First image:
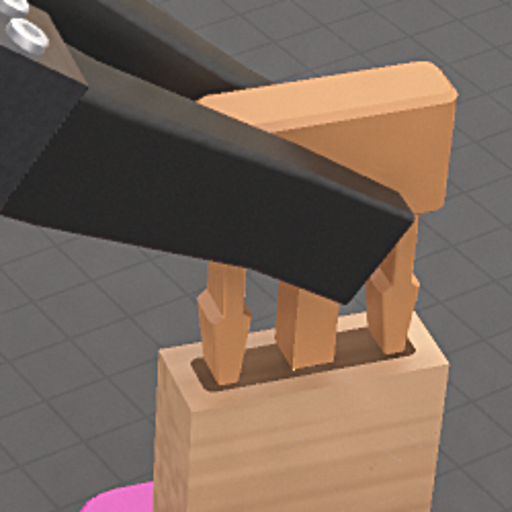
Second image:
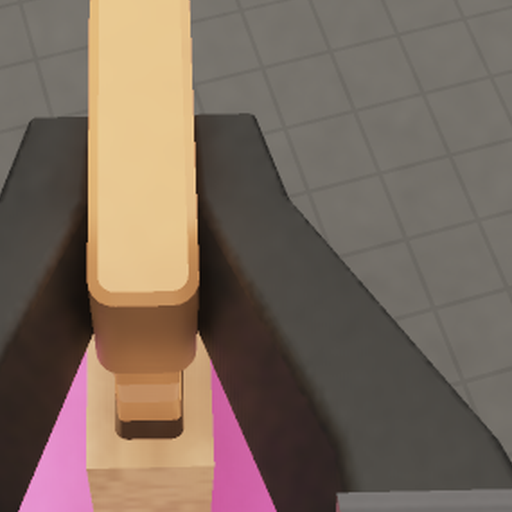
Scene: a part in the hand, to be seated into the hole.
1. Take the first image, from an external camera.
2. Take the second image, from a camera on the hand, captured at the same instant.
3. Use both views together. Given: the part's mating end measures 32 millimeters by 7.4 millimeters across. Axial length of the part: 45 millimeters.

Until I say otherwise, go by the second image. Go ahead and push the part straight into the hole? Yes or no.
Yes. It's lined up and straight, so push it straight in.
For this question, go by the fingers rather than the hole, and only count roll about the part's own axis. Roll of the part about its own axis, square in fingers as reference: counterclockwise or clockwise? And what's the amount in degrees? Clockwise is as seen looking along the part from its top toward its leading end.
0.0°
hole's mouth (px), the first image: (303, 356)
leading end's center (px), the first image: (303, 353)
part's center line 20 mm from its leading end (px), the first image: (313, 241)
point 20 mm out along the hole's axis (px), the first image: (312, 245)
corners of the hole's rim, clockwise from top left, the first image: (187, 359), (397, 321), (419, 354), (206, 393)
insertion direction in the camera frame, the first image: [0.00, 0.77, 0.64]
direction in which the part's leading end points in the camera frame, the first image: [0.00, 0.77, 0.64]
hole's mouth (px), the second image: (147, 308)
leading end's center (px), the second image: (147, 306)
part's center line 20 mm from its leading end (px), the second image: (145, 236)
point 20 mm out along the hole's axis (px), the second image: (145, 239)
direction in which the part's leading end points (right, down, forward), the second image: [0.00, 0.52, 0.85]
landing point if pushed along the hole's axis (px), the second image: (147, 308)
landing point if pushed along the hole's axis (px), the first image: (303, 356)
